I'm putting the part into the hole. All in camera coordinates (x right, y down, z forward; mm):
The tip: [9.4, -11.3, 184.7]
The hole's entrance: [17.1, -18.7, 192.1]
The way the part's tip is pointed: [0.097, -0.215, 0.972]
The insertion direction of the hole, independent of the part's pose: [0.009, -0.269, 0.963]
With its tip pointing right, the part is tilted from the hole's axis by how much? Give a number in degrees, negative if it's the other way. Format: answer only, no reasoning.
5

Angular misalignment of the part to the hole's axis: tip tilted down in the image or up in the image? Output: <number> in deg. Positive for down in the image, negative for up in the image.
3

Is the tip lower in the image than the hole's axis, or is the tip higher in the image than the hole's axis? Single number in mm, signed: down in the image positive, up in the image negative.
5.2

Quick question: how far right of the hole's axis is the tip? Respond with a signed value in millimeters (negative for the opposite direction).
-7.7
